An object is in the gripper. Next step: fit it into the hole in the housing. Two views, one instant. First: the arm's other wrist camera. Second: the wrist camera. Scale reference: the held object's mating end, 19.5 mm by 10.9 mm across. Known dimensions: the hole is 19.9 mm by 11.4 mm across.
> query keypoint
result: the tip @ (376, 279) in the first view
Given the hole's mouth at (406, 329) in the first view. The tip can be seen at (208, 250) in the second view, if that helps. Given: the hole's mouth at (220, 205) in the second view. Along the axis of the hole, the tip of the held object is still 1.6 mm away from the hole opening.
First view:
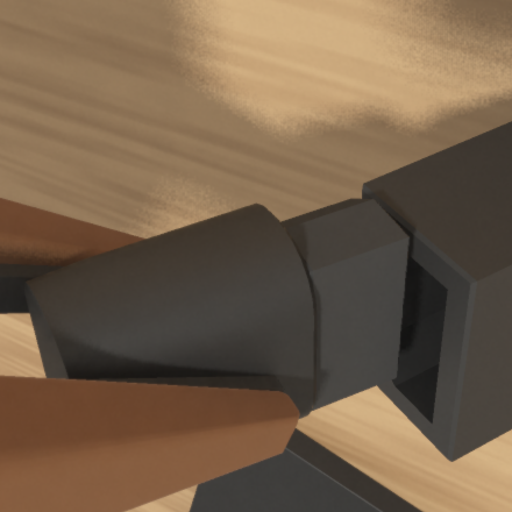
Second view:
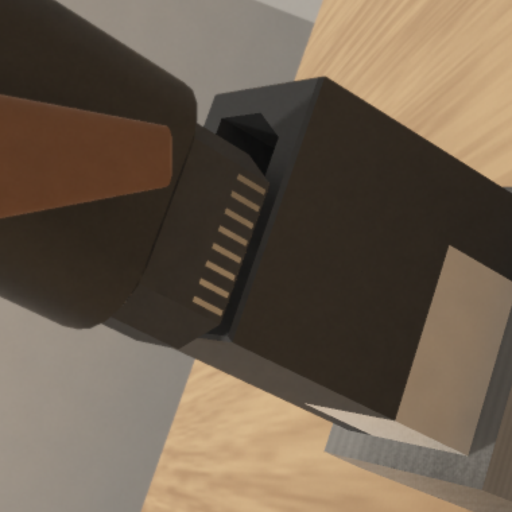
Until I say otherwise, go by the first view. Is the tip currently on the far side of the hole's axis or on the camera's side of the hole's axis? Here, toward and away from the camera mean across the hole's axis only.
camera's side
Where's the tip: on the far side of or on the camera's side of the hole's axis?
camera's side
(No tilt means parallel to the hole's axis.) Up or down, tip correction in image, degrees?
Up 5°
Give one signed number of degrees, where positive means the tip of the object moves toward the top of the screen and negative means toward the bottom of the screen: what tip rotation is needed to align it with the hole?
5
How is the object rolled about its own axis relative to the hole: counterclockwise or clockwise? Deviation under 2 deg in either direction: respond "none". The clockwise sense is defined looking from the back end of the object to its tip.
none
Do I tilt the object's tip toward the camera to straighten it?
No.
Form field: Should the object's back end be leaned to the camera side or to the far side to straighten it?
The back end should be leaned 3° to the camera side.
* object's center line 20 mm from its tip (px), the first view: (200, 342)
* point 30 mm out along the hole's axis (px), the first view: (155, 450)
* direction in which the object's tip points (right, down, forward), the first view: [0.90, -0.33, 0.29]
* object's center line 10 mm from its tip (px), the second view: (129, 206)
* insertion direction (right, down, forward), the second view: [0.80, 0.43, 0.42]
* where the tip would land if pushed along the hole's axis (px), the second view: (222, 257)
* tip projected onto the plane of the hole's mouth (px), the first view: (389, 273)
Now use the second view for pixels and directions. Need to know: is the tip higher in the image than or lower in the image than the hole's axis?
lower
